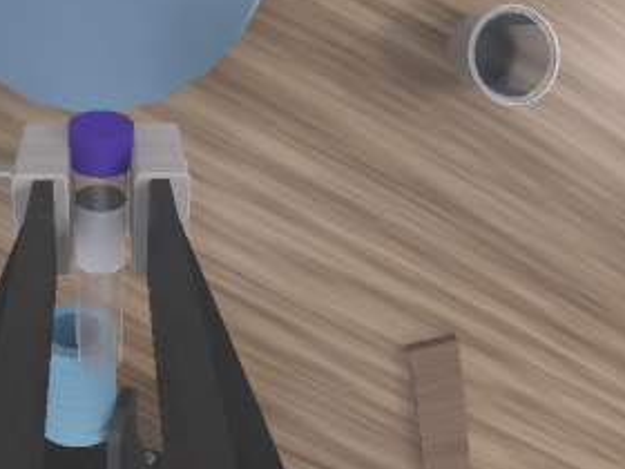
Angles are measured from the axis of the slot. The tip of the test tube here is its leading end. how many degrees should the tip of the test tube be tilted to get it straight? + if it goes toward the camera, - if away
+2°

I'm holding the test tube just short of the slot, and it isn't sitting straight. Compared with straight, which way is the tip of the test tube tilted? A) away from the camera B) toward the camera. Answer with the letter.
A

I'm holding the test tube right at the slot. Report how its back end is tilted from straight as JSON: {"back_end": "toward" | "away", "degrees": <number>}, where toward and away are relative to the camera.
{"back_end": "toward", "degrees": 2}

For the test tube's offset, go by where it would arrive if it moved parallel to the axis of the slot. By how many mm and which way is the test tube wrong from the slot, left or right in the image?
5.7 mm right

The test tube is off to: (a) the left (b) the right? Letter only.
b

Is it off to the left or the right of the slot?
right

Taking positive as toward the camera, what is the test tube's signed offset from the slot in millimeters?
+12.3 mm

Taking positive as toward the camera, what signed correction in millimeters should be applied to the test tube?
-12.3 mm
